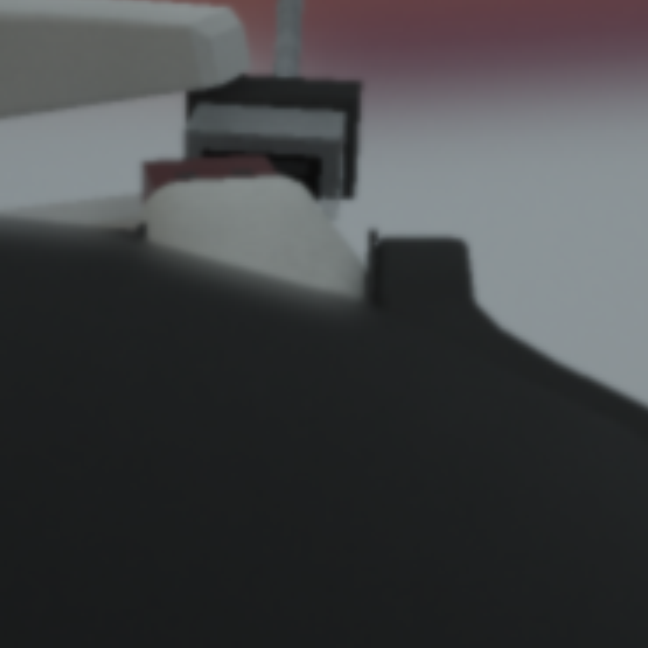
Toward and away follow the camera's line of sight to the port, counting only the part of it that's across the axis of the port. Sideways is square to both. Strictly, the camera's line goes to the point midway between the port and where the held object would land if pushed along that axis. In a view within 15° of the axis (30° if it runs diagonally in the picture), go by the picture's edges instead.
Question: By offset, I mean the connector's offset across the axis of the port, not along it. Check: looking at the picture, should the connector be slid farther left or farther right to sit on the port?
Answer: Farther right
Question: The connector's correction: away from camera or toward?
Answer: Away from the camera.
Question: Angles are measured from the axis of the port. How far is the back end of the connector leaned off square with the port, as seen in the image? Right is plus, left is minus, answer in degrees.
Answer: 17°
